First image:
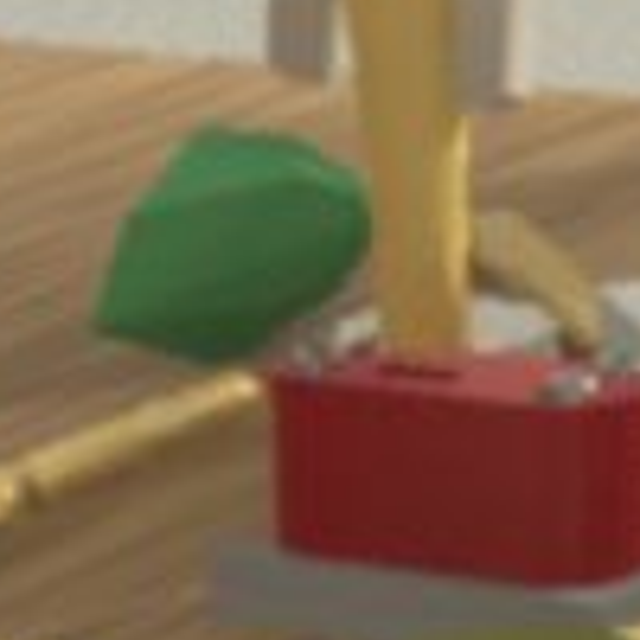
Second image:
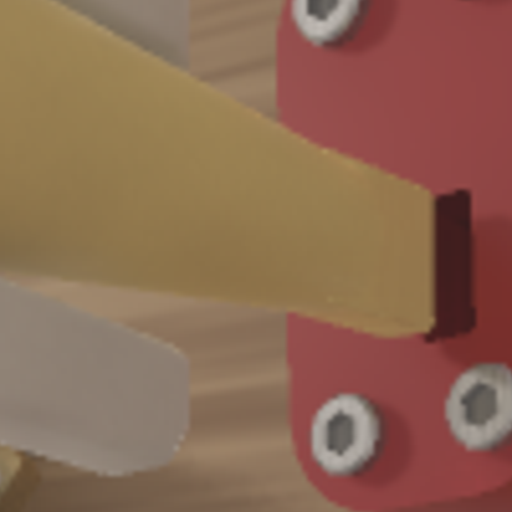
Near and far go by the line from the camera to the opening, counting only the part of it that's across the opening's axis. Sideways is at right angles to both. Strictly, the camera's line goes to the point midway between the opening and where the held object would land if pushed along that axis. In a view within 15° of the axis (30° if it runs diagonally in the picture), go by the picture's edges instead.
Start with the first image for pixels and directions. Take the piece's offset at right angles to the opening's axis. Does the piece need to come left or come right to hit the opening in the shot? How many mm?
Left, 1 mm

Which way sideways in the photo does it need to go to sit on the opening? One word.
left

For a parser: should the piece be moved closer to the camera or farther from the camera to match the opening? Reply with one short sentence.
It should be moved closer to the camera.

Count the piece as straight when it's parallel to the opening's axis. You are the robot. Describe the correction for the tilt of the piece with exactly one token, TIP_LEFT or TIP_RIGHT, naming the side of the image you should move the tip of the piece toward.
TIP_LEFT
